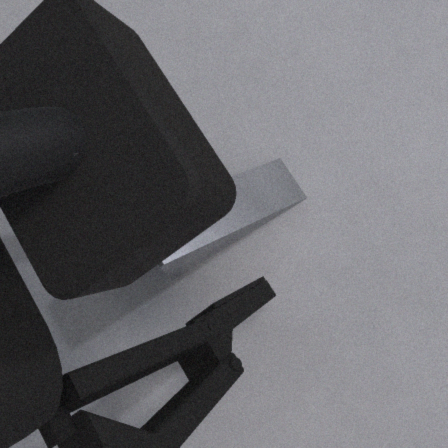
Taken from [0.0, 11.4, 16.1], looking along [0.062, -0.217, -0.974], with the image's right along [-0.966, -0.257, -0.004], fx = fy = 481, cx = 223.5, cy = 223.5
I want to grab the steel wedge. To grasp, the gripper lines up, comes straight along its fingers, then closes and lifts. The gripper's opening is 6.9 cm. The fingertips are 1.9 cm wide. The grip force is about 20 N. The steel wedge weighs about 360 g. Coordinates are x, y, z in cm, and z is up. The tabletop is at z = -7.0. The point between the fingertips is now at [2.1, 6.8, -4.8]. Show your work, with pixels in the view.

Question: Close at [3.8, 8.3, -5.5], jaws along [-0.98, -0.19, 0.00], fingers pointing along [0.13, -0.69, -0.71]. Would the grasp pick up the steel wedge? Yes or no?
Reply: Open fingertips: [88, 240] and [238, 250]
Their height above the table: 1.5 cm
Way in: clear.
The fingers overlap it by 2.9 cm from their tips.
They meet a corner or a slope.
That's too steep for friction to hold.
Answer: No
